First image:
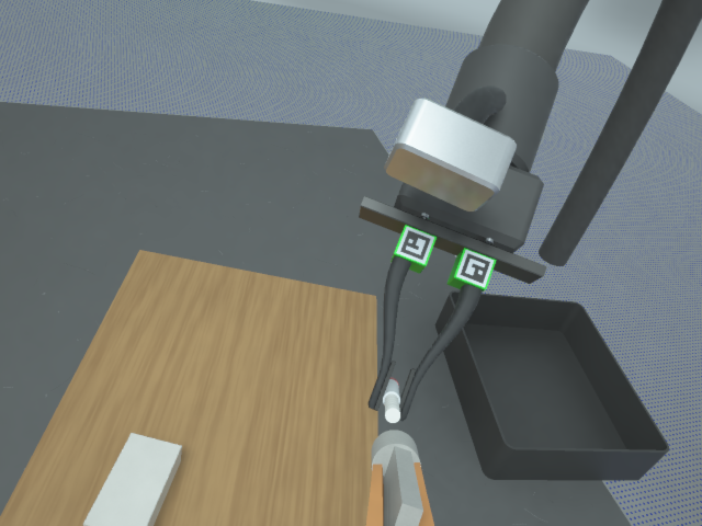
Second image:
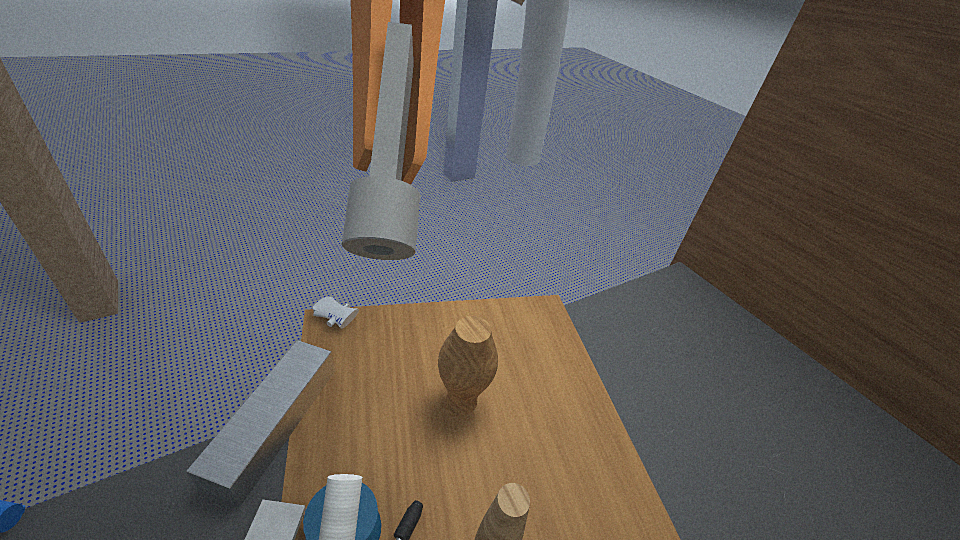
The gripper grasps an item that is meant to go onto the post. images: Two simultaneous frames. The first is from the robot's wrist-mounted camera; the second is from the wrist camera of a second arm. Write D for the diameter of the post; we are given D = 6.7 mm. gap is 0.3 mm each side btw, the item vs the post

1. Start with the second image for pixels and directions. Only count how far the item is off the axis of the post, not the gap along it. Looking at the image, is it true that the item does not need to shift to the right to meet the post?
Yes
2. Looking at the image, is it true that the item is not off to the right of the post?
No
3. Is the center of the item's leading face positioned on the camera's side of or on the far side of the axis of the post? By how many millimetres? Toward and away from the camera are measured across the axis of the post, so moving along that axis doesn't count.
camera's side, 1 mm
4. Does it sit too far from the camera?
No.
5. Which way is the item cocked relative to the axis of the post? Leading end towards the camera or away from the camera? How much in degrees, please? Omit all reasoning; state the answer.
0°
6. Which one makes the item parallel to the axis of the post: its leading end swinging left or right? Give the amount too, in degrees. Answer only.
left, 1°
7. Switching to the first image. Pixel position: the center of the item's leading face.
(394, 452)
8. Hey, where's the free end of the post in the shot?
(392, 415)
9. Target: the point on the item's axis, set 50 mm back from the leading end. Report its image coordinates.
(402, 520)
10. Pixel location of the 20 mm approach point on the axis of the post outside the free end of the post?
(394, 430)
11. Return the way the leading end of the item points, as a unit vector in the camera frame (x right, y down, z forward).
[0.03, -0.03, 1.00]
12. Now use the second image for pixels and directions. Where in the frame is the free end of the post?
(345, 477)
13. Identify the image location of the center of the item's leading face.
(379, 250)
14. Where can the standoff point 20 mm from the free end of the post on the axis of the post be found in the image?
(358, 374)
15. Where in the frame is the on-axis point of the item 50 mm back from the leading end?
(399, 64)
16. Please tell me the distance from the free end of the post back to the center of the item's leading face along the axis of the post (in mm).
47 mm
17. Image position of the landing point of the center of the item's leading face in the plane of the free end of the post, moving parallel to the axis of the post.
(349, 478)
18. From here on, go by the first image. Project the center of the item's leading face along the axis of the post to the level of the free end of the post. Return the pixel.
(391, 412)
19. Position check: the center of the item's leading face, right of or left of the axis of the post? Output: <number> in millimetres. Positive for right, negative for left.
-1
